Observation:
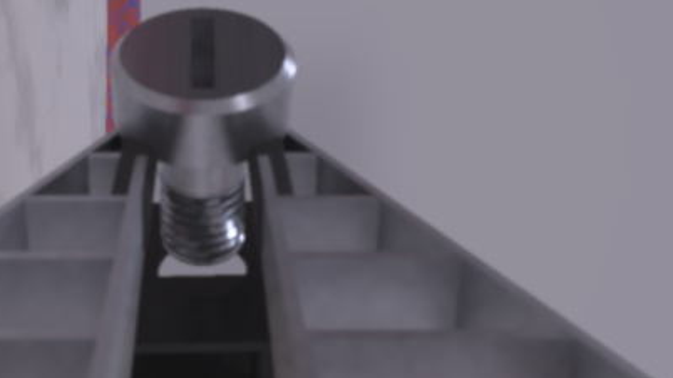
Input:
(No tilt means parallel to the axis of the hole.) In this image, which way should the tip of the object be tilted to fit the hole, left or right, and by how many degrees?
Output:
Right, 2 degrees
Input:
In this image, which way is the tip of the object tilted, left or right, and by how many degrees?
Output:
Left, 2 degrees
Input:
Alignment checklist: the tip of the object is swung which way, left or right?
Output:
left
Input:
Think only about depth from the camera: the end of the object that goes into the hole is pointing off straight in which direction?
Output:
Away from the camera
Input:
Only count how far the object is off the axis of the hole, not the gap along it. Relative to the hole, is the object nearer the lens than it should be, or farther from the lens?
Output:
Farther
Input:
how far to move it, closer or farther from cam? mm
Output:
closer, 2 mm
